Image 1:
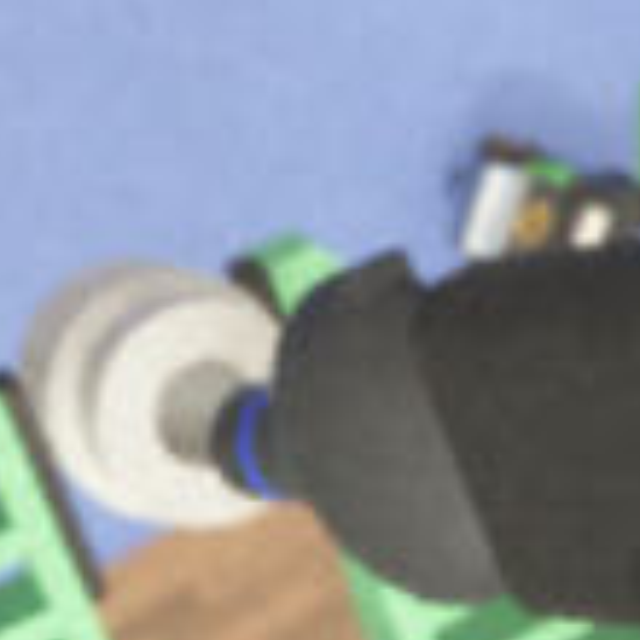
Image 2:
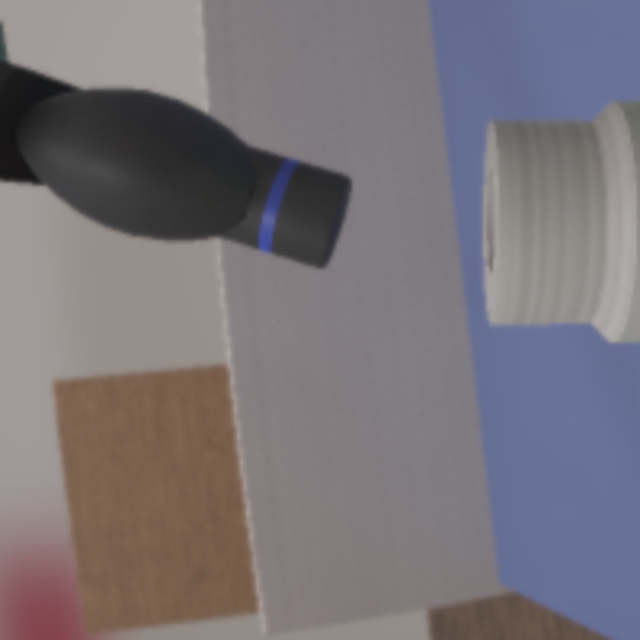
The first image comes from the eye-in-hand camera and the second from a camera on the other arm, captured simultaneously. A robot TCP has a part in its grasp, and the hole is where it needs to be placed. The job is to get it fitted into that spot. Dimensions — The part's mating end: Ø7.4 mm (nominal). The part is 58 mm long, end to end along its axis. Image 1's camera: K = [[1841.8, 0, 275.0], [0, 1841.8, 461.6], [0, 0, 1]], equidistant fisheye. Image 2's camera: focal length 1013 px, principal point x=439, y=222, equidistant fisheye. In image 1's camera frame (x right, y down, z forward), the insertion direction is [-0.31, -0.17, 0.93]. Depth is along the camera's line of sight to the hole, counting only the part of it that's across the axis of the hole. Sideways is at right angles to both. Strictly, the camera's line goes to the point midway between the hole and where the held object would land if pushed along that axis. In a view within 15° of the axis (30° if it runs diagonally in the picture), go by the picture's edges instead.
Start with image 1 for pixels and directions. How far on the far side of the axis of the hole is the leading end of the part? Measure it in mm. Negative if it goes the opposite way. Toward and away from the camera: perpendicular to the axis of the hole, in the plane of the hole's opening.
-0.1
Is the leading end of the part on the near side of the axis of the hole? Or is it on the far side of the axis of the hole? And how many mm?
near side, 0.1 mm
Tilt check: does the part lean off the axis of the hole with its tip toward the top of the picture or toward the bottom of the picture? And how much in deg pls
down, 15°
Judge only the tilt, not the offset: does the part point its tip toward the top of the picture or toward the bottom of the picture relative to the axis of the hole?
down
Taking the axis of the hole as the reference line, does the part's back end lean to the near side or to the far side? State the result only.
far side
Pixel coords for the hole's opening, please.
x=208, y=414
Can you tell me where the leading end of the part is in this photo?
x=257, y=441
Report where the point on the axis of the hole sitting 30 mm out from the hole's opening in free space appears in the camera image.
x=365, y=498
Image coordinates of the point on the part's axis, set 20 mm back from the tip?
x=457, y=439
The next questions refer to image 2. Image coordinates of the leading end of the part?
x=338, y=223
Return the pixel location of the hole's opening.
x=490, y=222
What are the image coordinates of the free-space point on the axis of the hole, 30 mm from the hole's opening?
x=101, y=222
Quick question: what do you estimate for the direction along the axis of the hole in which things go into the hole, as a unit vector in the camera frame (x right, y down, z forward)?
[1.00, 0.00, 0.03]
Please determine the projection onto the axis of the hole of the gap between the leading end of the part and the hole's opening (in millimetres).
11.5 mm
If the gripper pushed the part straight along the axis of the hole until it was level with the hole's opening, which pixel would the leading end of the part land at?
x=490, y=223
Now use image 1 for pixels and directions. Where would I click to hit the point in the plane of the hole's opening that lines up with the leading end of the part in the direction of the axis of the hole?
x=206, y=413
